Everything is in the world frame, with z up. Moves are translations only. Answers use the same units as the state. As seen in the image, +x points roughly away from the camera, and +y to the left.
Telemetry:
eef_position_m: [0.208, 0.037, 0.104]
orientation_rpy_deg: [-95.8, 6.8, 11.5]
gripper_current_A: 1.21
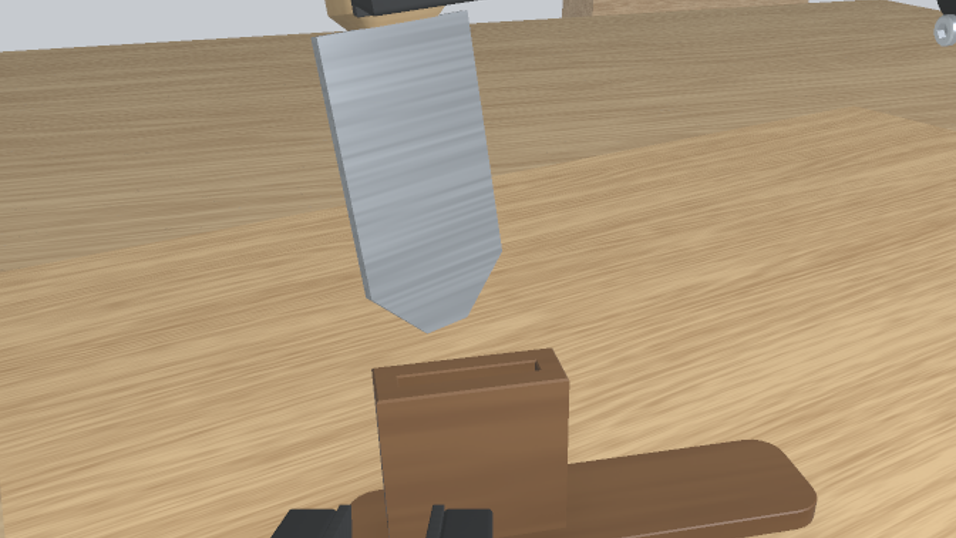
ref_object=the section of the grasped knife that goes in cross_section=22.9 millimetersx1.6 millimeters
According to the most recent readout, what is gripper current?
1.21 A

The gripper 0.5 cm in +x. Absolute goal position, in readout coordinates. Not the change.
[0.213, 0.037, 0.104]

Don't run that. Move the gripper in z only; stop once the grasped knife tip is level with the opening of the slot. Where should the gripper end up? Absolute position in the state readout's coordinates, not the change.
[0.208, 0.037, 0.086]
